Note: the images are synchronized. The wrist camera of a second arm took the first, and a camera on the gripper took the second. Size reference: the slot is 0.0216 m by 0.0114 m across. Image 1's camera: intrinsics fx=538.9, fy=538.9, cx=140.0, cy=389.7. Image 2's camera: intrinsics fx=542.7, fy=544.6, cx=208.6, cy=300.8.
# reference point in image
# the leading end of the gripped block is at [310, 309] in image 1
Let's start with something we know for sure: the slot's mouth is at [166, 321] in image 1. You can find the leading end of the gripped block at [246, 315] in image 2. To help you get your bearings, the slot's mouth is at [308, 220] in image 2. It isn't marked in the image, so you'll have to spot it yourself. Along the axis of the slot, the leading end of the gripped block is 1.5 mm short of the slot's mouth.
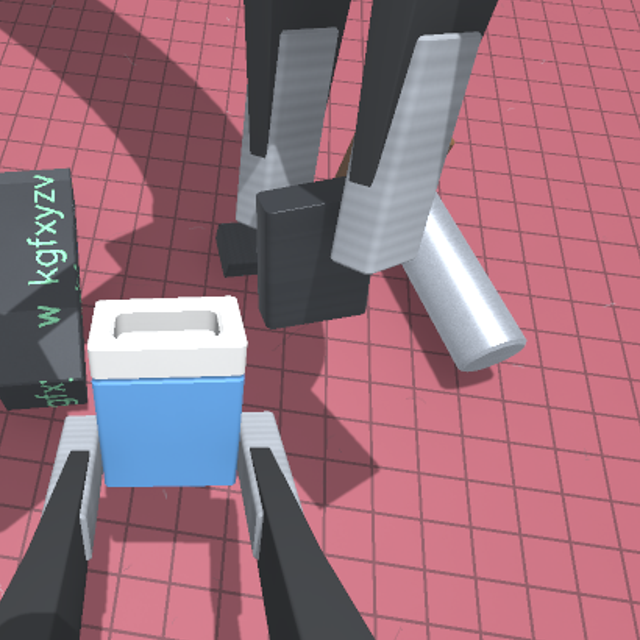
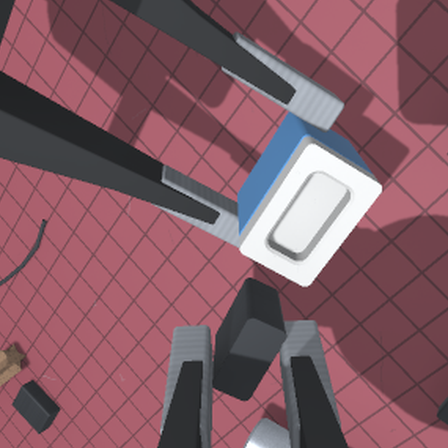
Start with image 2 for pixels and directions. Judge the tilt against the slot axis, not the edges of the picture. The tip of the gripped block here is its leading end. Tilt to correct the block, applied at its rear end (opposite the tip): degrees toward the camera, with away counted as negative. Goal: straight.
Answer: -8°
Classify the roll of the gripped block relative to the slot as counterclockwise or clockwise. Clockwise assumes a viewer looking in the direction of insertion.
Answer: Counterclockwise
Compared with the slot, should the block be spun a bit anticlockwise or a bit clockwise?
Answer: clockwise
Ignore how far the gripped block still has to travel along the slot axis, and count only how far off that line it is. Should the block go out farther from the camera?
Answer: No
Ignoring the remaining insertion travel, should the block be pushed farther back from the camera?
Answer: No.
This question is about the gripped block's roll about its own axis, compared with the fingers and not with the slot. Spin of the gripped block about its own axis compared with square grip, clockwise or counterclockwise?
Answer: Clockwise
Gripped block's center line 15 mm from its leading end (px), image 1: [314, 241]
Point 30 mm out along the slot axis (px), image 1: [162, 170]
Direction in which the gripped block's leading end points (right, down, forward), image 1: [0.16, 0.74, 0.66]
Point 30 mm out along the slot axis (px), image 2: [328, 281]
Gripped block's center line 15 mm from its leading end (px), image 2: [247, 341]
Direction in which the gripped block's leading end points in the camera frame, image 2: [0.04, -0.40, 0.92]
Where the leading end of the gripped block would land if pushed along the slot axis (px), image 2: [246, 311]
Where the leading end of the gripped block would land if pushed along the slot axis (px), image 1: [309, 315]
